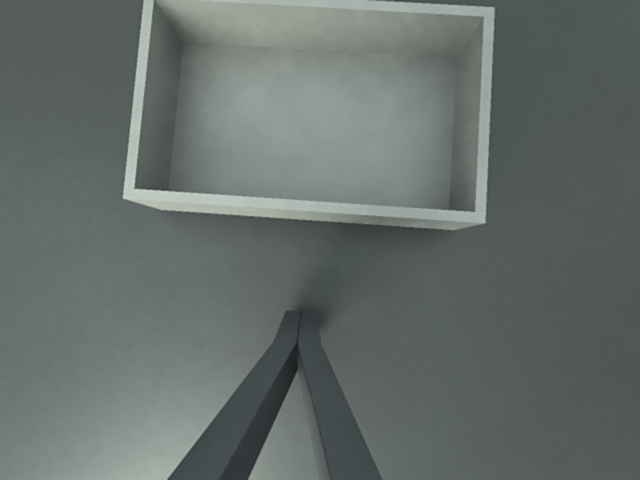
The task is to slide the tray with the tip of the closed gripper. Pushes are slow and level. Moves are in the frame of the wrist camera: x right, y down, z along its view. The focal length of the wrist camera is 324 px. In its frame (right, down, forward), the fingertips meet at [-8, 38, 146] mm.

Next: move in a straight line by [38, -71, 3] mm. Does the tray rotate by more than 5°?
Yes.
